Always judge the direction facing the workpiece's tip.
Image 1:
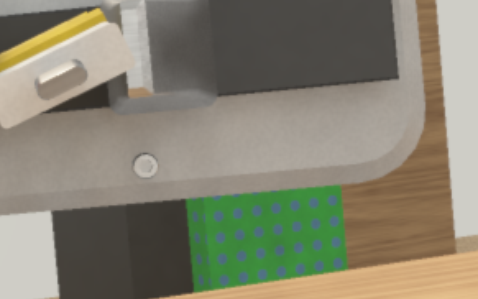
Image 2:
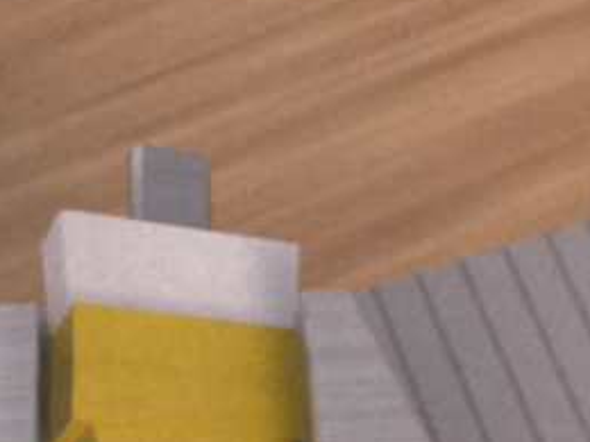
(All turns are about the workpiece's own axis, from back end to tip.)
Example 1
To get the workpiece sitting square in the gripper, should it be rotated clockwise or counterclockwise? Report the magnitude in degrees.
Clockwise, 21°

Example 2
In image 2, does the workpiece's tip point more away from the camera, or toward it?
Away

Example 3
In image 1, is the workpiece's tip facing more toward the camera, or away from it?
Toward
